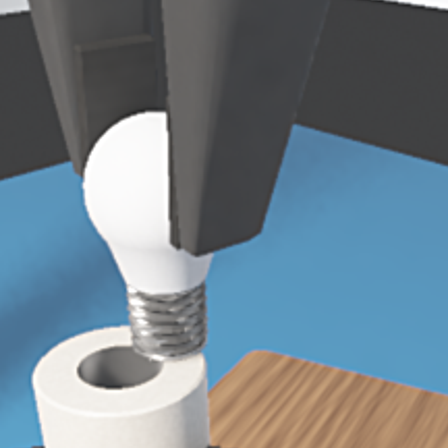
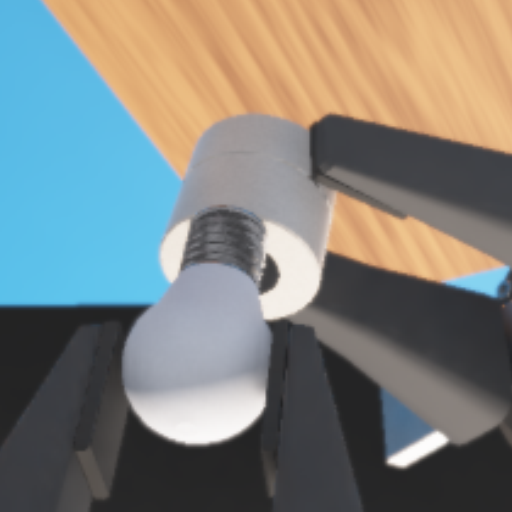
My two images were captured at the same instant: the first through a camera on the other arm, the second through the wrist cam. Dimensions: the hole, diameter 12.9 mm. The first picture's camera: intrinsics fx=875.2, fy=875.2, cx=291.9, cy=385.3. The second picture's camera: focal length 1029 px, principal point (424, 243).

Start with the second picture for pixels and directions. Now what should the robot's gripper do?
Tilt the grasped workpiece's rear end 3.1 degrees to the left, pivoting on its leading end. Shift the grasped workpiece 3.0 mm to the right and 8.6 mm further from the camera. Then guide it straight in.
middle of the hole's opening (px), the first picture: (120, 366)
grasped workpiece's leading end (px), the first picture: (170, 342)
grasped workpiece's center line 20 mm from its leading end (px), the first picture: (162, 223)
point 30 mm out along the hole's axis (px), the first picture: (97, 170)
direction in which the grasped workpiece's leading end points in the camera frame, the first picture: [-0.02, 0.81, 0.58]
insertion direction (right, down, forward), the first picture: [-0.01, 0.84, 0.54]
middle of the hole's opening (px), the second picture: (239, 269)
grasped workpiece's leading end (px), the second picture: (229, 231)
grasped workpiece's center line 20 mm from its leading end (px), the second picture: (207, 335)
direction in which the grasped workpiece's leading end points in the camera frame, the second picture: [0.02, -0.73, 0.69]
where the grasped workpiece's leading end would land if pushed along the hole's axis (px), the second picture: (230, 228)
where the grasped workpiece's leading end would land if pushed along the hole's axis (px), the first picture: (170, 346)
